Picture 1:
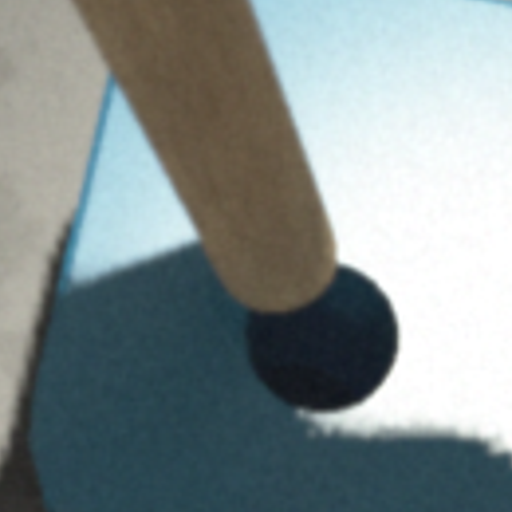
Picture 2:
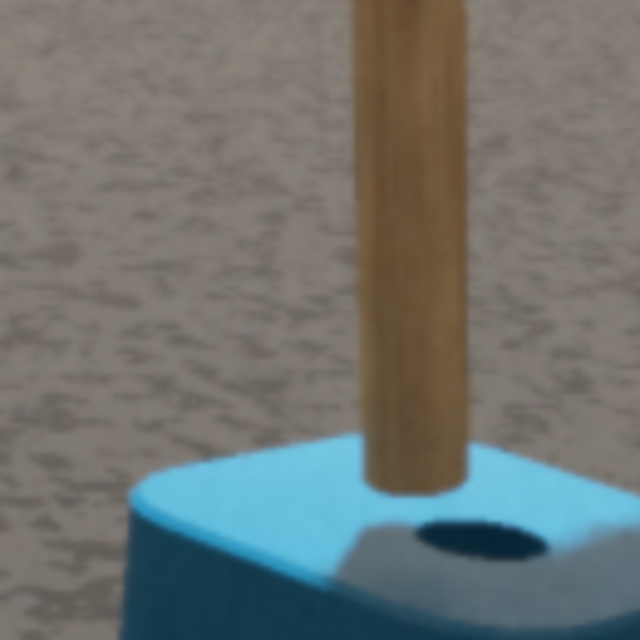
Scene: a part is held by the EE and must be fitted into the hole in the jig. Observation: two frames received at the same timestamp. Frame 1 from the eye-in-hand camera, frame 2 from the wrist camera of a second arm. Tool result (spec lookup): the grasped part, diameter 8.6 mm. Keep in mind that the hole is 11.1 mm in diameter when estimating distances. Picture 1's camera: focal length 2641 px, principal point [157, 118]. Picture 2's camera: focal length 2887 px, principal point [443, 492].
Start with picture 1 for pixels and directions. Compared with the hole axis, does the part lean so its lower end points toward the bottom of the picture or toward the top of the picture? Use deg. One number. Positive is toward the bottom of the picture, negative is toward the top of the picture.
2.4
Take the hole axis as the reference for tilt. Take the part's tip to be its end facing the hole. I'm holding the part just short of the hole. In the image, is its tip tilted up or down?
Down
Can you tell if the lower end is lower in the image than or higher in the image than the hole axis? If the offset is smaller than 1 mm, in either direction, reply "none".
Higher
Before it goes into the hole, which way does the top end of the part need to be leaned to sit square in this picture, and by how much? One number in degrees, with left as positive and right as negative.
-9.7°
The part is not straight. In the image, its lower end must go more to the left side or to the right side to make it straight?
left
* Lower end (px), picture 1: [276, 251]
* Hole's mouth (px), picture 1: [323, 335]
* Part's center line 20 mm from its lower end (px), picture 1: [235, 159]
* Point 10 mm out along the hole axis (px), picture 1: [332, 303]
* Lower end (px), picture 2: [415, 476]
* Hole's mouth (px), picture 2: [482, 539]
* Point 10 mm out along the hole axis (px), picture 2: [496, 420]
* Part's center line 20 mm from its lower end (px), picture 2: [412, 239]
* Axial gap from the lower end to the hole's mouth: 5 mm
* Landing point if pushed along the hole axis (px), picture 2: [409, 534]
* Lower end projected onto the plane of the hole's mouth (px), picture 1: [273, 268]
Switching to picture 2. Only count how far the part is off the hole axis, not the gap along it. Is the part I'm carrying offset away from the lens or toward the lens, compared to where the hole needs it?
It's offset toward the lens.
